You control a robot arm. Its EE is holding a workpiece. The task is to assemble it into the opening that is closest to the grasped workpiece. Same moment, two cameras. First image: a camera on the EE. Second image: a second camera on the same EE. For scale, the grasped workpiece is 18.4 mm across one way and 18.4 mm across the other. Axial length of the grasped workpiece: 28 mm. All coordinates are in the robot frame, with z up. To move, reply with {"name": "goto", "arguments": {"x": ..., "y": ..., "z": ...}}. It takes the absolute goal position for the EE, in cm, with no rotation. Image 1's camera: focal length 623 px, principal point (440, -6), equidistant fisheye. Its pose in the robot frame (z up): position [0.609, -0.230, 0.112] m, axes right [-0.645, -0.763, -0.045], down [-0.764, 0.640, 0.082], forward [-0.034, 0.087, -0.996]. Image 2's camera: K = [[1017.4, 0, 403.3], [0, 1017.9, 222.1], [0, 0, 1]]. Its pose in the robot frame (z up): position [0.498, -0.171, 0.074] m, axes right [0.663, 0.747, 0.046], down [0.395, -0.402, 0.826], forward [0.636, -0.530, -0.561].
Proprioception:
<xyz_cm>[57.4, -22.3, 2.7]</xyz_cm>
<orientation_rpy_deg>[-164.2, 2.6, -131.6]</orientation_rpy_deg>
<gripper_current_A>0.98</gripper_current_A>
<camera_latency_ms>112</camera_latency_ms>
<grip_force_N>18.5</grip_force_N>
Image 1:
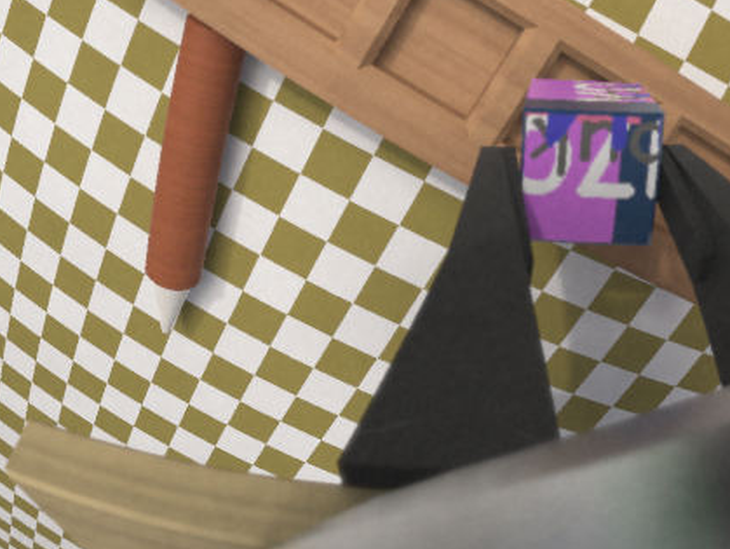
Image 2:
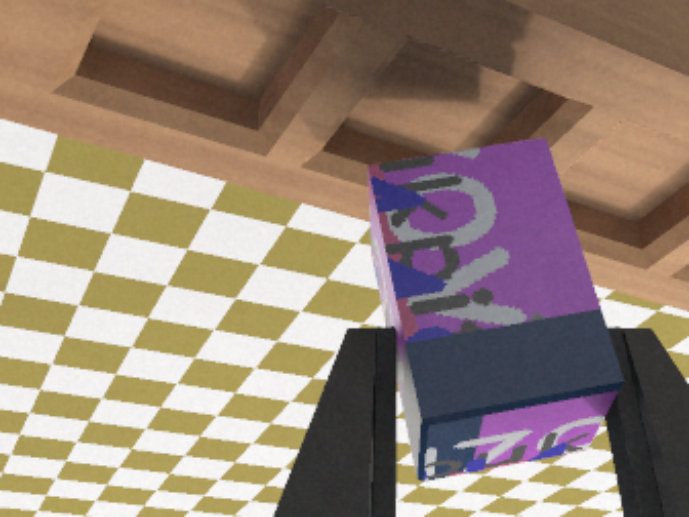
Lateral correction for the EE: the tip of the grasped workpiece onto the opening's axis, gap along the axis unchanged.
{"name": "goto", "arguments": {"x": 57.3, "y": -22.3, "z": 2.7}}
